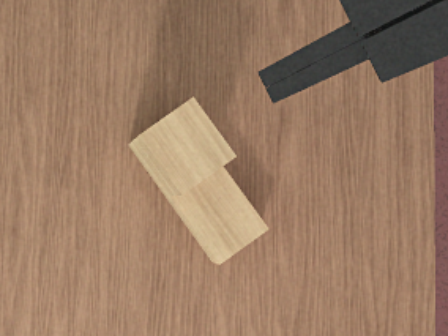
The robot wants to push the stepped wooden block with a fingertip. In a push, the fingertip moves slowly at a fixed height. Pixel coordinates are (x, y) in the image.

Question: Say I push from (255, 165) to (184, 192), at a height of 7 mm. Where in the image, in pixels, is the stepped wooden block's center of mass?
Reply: (189, 169)

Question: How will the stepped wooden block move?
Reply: It slides, and turns clockwise by about 35° (seen from above).
